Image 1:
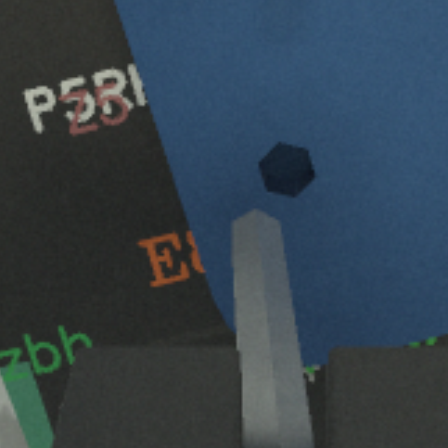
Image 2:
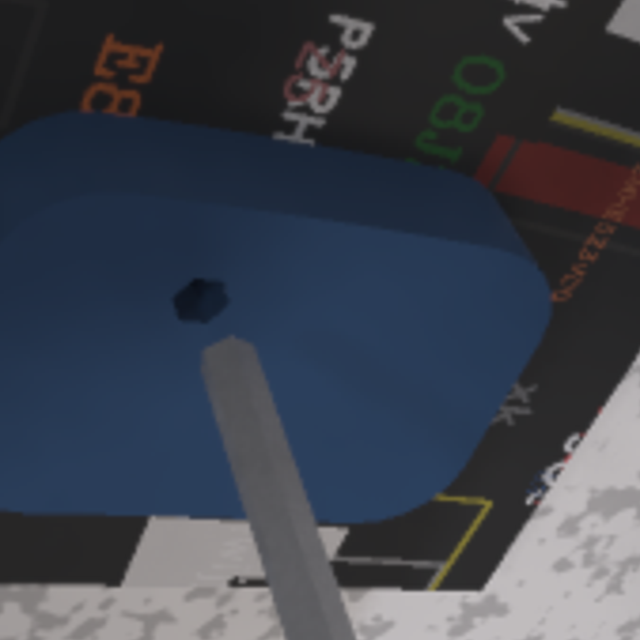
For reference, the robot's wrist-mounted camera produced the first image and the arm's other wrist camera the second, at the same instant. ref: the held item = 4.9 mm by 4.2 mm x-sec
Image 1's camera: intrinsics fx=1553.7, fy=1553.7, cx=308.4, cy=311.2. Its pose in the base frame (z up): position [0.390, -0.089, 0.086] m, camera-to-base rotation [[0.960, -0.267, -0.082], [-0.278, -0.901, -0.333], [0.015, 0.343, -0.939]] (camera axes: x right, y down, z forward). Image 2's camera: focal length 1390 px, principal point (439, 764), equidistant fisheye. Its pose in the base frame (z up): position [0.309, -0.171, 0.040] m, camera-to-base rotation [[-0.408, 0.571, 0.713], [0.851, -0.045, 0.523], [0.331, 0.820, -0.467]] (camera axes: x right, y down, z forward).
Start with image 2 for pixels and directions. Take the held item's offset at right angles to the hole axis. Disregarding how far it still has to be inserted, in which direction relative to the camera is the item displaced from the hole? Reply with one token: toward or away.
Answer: toward
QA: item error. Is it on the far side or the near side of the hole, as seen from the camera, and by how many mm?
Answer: Near side, 3.8 mm
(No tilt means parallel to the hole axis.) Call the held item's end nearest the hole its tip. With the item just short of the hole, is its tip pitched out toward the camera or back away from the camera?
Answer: Out toward the camera
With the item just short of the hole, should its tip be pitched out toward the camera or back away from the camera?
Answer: Back away from the camera
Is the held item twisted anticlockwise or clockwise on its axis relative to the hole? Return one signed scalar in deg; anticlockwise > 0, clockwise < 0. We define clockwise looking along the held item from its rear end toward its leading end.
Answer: -16
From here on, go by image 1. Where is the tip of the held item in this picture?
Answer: (255, 234)
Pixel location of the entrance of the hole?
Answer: (286, 170)
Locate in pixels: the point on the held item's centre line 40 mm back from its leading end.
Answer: (273, 411)
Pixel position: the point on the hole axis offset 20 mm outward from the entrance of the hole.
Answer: (287, 232)
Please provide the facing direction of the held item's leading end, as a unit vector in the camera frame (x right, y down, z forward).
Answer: [-0.06, -0.33, 0.94]
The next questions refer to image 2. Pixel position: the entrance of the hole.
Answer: (201, 301)
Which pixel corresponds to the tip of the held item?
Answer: (226, 355)
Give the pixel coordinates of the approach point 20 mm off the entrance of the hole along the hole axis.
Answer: (255, 450)
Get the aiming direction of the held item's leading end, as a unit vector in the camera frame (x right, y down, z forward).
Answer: [-0.31, -0.85, 0.43]
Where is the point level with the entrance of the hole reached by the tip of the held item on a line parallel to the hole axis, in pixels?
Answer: (194, 269)
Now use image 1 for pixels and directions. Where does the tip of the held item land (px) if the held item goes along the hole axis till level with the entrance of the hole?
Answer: (257, 196)
